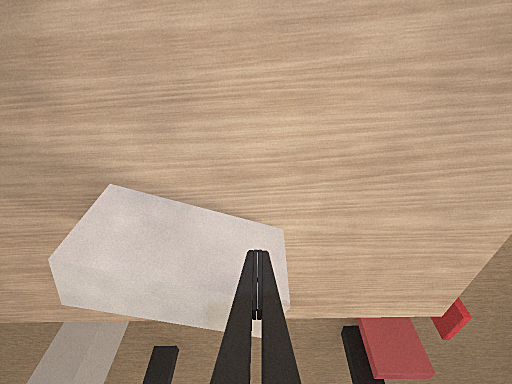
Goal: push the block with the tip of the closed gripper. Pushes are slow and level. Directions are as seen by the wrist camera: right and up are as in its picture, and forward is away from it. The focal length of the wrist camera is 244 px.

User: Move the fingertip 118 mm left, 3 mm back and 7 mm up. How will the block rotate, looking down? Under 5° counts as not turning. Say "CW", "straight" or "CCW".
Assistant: straight
